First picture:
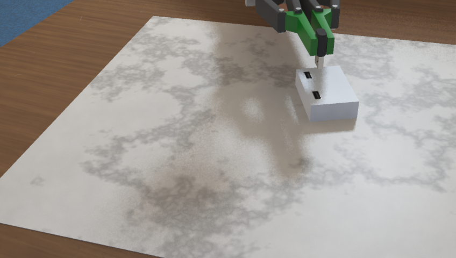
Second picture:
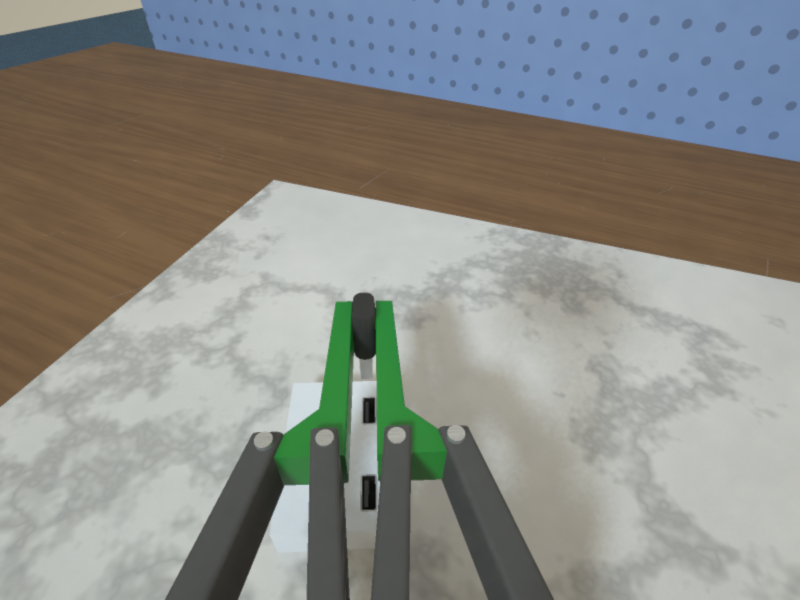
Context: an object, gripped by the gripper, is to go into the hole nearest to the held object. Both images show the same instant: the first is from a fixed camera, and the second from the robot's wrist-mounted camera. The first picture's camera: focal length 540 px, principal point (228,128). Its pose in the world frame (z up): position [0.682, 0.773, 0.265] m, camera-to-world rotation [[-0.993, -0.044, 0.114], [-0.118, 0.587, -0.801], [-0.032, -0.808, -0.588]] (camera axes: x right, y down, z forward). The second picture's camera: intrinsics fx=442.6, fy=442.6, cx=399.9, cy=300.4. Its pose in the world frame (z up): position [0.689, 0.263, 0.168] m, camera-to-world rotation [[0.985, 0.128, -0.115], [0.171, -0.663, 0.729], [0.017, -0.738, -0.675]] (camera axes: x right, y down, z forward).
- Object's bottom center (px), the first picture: (318,65)
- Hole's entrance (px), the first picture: (316,95)
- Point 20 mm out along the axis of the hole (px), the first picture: (318,75)
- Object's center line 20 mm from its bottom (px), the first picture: (320,44)
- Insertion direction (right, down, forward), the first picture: [0.03, 0.81, 0.59]
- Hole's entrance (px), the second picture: (369,410)
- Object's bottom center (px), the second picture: (366,366)
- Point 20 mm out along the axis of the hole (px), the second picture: (367,381)
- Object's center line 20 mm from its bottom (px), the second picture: (364,329)
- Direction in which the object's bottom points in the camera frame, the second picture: [-0.02, 0.74, 0.67]
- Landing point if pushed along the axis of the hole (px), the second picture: (369,410)
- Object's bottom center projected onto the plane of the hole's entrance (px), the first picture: (316,94)
